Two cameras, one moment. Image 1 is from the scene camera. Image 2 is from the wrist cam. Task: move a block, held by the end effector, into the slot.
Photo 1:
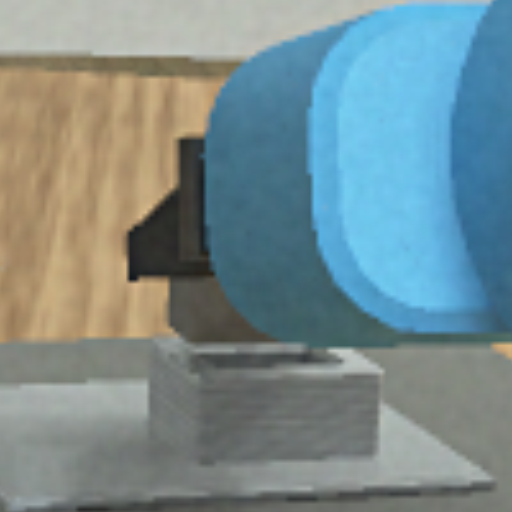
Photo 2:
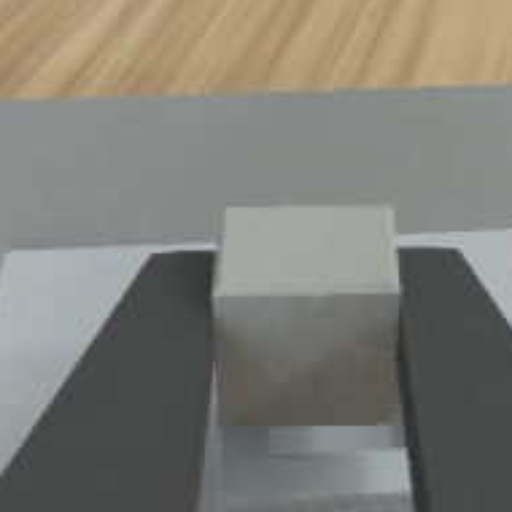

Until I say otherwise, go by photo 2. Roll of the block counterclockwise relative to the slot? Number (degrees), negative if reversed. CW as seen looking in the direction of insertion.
-2
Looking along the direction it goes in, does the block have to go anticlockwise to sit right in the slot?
Yes
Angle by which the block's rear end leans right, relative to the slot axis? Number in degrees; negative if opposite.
0
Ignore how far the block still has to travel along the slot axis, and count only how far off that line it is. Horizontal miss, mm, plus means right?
-5.1 mm
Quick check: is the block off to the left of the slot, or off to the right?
It's off to the left.
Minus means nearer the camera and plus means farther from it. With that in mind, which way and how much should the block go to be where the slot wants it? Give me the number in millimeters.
+0.9 mm
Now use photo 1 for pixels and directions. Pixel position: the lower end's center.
(236,336)
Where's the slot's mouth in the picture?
(266,354)
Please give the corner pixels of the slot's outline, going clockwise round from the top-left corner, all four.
(193,346), (309,342), (340,362), (222,367)
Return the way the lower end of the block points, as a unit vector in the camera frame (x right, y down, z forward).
[-0.06, 0.98, 0.20]
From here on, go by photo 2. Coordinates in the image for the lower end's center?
(304,382)
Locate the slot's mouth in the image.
(352,394)
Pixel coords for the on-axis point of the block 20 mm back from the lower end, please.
(306,245)
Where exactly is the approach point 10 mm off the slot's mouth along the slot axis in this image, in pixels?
(354,330)
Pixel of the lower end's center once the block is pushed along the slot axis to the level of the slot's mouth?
(304,401)
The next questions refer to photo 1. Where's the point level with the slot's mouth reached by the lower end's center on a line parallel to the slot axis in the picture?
(234,356)
